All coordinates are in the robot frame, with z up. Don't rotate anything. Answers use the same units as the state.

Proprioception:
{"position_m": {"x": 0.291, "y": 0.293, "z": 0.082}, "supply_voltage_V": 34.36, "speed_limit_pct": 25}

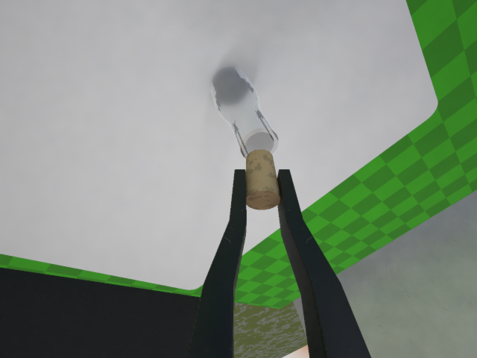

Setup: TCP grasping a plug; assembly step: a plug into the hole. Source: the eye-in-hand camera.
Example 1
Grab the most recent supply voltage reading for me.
34.36 V
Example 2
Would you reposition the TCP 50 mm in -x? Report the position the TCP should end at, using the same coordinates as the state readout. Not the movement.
{"x": 0.241, "y": 0.293, "z": 0.082}
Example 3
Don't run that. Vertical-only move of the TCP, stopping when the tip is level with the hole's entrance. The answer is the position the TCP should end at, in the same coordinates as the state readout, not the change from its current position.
{"x": 0.291, "y": 0.293, "z": 0.078}
